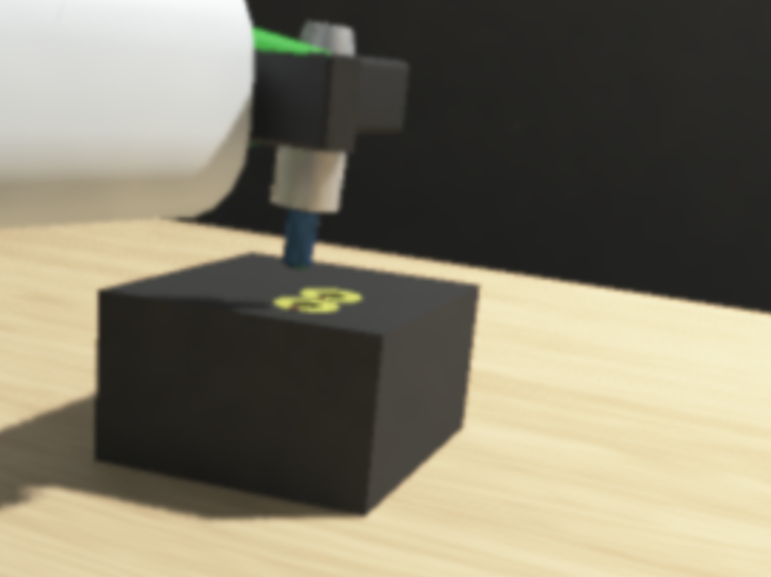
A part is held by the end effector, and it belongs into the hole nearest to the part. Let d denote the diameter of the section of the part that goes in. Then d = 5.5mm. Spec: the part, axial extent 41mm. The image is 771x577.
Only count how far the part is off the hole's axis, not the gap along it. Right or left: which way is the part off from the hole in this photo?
It's off to the left.

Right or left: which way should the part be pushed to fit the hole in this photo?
It should be pushed to the right.

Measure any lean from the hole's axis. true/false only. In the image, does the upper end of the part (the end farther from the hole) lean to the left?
false
